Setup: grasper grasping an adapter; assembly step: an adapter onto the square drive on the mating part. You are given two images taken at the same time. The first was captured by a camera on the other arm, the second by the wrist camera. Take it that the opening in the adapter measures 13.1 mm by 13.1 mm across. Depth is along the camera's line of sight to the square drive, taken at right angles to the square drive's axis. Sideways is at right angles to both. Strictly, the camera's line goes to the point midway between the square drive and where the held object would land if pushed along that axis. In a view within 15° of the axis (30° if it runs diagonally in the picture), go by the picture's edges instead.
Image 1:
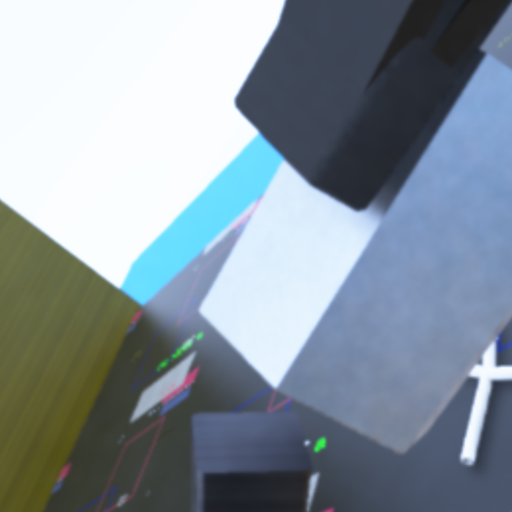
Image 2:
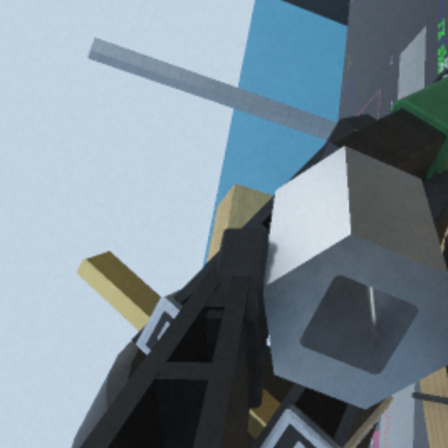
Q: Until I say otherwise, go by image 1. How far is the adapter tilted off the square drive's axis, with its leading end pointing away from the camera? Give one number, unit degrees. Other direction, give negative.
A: -12

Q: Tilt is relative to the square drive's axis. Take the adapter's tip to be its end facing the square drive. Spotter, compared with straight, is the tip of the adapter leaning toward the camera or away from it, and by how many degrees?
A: Toward the camera, 12°

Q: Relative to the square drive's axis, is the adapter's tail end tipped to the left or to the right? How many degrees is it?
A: Right, 27°

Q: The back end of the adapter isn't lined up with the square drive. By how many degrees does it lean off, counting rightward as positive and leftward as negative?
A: +27°

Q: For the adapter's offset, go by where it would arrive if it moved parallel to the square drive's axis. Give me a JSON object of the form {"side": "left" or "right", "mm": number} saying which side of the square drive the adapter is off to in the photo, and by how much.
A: {"side": "right", "mm": 7}

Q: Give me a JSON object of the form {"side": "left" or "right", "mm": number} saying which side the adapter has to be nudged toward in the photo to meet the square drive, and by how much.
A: {"side": "left", "mm": 7}
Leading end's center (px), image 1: (316, 376)
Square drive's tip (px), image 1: (249, 440)
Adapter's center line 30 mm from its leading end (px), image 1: (490, 109)
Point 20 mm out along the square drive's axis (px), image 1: (258, 271)
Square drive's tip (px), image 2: (343, 185)
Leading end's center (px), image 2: (351, 221)
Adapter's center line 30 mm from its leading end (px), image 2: (357, 318)
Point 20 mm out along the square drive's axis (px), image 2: (288, 218)
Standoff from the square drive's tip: 0.008 m
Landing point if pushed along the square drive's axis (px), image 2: (371, 207)
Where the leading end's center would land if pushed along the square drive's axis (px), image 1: (309, 441)
